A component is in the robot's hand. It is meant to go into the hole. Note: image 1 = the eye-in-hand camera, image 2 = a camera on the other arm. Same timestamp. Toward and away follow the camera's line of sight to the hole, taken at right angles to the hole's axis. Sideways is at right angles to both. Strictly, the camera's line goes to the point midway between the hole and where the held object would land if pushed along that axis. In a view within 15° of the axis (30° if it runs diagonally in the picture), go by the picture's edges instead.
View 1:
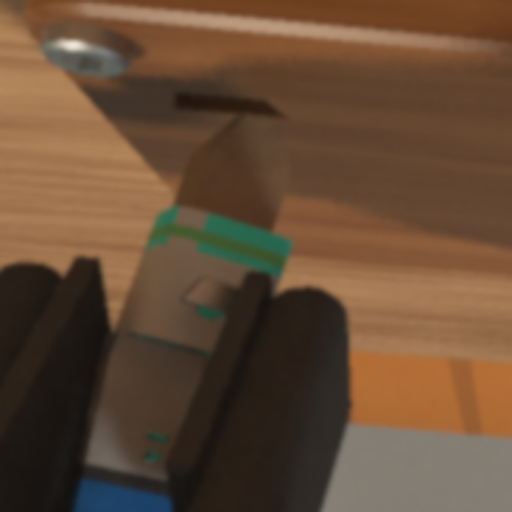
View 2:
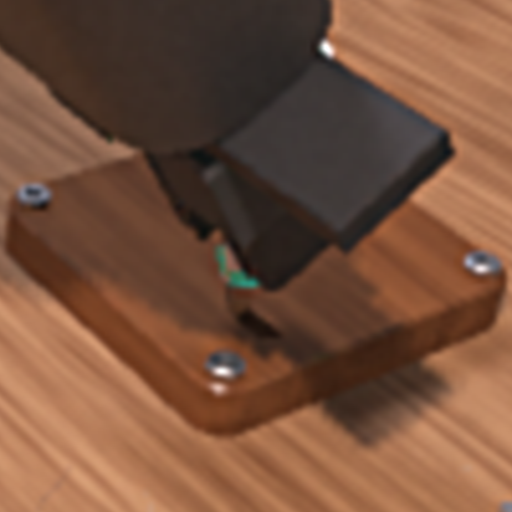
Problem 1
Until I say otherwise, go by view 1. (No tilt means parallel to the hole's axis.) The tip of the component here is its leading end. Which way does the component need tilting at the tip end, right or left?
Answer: Left
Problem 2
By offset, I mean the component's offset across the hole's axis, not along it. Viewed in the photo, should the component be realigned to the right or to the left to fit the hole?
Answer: Left
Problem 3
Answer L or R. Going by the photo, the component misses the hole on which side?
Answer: R
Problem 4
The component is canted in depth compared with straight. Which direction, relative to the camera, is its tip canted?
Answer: Toward the camera
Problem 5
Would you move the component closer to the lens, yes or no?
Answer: No
